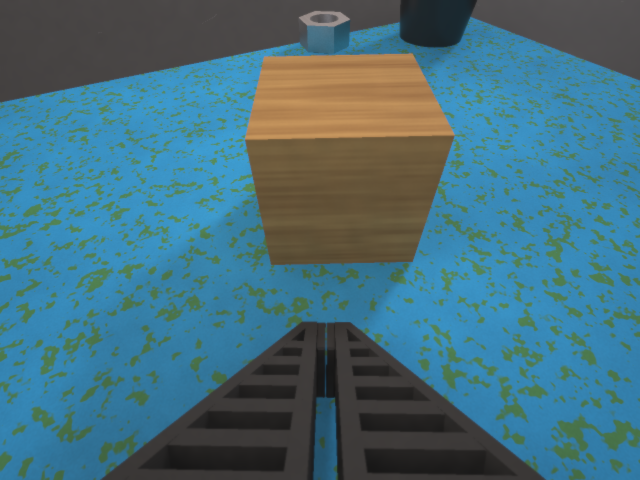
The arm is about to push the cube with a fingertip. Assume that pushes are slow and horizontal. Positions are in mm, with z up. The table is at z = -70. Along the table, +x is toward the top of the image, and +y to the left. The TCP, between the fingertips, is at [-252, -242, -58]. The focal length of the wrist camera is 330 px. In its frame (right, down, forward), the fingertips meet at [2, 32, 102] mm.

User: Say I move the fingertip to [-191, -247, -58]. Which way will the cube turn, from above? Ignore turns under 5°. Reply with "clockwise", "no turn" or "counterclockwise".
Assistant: no turn

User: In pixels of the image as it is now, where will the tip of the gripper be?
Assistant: [335, 208]

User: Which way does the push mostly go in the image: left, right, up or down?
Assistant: up

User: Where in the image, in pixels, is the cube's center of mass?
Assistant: [340, 161]

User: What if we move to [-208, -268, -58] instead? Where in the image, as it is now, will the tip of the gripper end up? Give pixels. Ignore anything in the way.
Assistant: [389, 235]
